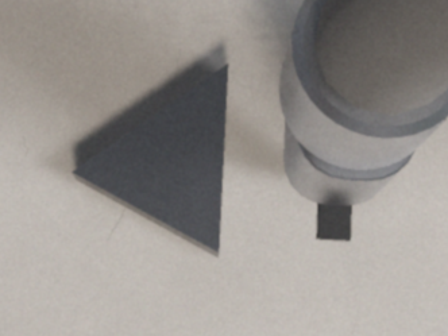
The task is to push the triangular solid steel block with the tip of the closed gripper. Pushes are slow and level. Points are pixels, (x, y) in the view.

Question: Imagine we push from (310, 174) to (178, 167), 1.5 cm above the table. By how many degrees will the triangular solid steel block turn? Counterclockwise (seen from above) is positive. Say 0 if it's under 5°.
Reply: 0
